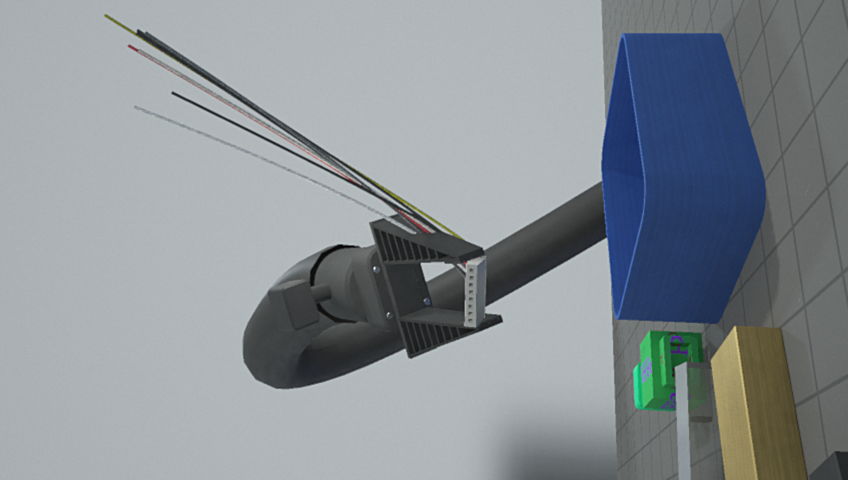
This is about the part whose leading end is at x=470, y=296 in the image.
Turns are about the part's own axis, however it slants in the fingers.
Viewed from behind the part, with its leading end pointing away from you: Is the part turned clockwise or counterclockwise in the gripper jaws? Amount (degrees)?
17° counterclockwise
